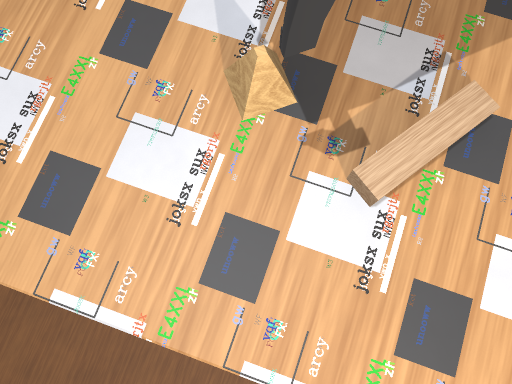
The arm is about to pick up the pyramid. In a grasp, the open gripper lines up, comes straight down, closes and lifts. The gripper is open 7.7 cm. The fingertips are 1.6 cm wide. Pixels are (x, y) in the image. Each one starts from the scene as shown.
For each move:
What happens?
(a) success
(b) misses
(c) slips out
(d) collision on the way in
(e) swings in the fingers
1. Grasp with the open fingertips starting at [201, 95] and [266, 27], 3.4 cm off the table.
c
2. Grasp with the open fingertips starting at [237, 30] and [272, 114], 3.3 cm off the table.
a
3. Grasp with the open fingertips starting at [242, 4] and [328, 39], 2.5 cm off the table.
b
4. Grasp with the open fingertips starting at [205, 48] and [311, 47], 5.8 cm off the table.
b
